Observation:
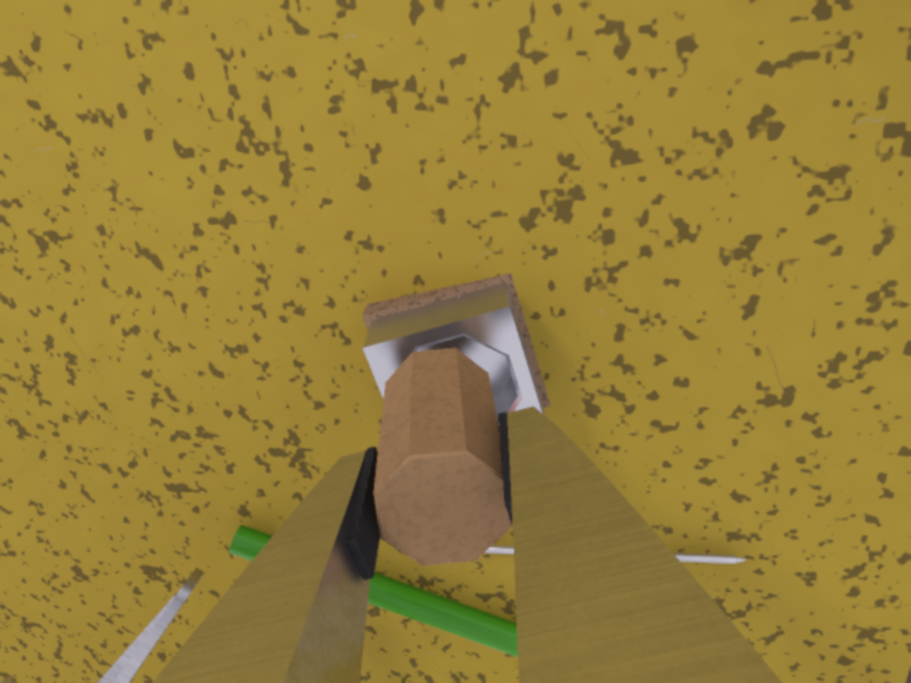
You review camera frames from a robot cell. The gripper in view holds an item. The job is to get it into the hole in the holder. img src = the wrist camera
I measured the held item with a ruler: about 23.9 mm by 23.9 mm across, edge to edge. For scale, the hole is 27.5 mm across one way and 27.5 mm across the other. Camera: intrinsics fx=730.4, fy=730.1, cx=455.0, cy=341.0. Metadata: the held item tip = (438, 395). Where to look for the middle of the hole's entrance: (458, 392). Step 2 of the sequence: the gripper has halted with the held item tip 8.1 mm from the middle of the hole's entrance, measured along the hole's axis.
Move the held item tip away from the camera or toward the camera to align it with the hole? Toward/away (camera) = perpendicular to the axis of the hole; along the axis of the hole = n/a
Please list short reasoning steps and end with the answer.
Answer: Leading end at (438, 395), hole at (458, 392)
Gap along the axis ≈ 8.1 mm
Pushed straight in, it lands at (440, 379)
Its miss has a component of 12.2 px toward the camera
Scale that way ≈ 3.61 px/mm
Offset = 12.2 / 3.61 = 3.4 mm
Answer: Away

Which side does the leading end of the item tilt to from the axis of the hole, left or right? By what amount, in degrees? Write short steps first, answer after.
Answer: Leading end at (438, 395)
30 mm back along its center line: (442, 466)
If it were straight, that would be at (433, 469)
The difference has a component of 8.5 px right
At about 5.1 px/mm, that's 8.5 / 5.1 = 1.7 mm
Its rear end leans asin(1.7 / 30) = 3° that way, so its leading end points left
Answer: Left, 3°
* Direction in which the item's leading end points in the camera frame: [-0.04, -0.39, 0.92]
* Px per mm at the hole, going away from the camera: 3.6
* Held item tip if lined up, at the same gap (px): (457, 409)
